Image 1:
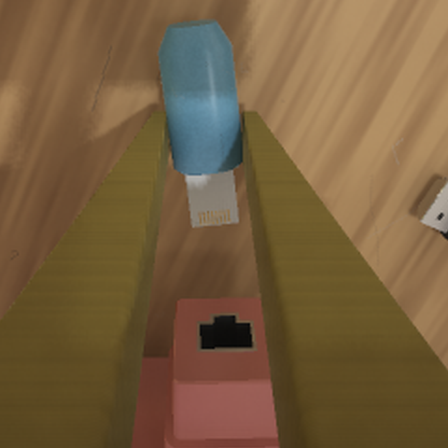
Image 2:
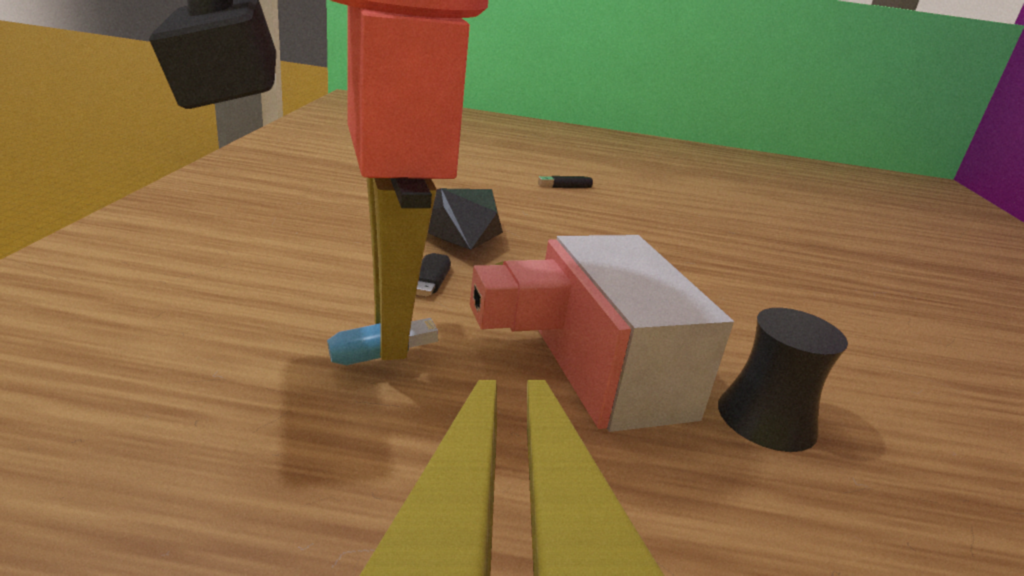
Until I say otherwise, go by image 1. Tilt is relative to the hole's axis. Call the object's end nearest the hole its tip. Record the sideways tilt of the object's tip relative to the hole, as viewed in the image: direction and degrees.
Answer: Right, 7°
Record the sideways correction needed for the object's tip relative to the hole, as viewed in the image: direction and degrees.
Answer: Left, 7°
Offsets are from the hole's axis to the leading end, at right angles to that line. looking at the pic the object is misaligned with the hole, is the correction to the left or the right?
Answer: to the right
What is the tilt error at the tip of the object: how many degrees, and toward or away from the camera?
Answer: 5° toward the camera
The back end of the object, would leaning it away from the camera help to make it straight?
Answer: No
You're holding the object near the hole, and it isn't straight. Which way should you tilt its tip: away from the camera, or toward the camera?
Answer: away
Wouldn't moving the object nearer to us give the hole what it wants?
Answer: Yes
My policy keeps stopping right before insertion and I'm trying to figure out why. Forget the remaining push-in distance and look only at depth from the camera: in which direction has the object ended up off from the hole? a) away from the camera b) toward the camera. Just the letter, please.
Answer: a
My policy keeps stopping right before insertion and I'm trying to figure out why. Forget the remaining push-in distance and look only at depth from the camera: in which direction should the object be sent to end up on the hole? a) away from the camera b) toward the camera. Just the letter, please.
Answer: b
